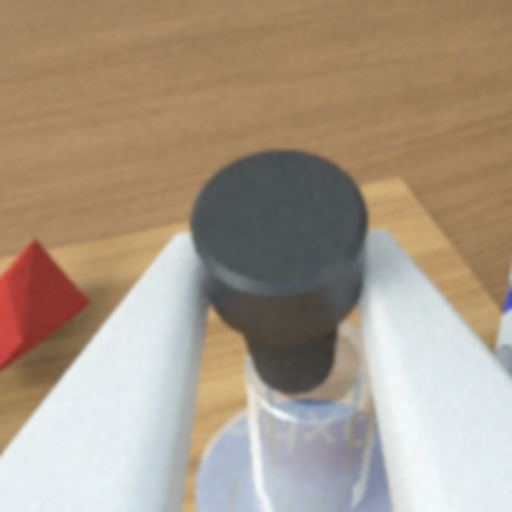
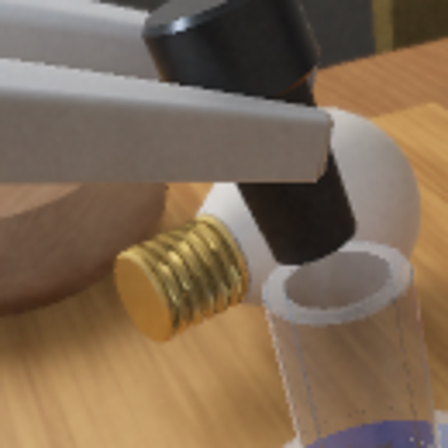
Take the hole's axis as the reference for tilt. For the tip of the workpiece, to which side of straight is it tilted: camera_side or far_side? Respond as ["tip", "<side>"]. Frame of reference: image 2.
["tip", "camera_side"]
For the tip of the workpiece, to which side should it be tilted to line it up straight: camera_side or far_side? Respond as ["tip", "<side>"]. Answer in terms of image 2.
["tip", "far_side"]
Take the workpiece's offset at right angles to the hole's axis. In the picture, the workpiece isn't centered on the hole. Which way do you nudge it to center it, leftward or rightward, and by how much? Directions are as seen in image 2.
Rightward, 1.9 mm
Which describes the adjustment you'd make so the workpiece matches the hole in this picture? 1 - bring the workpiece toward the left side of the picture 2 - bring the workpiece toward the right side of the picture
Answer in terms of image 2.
2
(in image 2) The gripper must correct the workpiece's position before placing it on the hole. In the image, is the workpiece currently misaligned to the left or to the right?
To the left
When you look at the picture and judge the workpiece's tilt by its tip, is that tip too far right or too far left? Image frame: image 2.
The tip is too far right.
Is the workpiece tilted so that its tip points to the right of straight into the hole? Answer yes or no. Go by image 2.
yes
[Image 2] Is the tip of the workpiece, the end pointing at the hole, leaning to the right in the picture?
Yes
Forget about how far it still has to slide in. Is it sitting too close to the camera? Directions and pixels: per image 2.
No
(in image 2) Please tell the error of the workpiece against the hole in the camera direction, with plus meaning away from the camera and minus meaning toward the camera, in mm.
+3.2 mm
